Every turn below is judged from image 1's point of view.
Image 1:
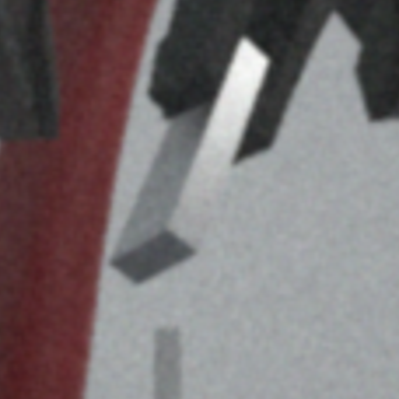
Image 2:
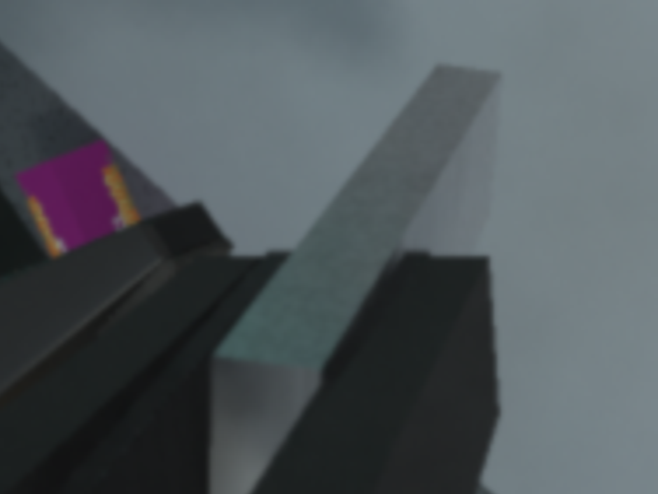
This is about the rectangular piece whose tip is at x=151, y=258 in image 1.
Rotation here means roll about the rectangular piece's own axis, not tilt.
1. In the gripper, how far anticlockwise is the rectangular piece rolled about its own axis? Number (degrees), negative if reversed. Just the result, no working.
9
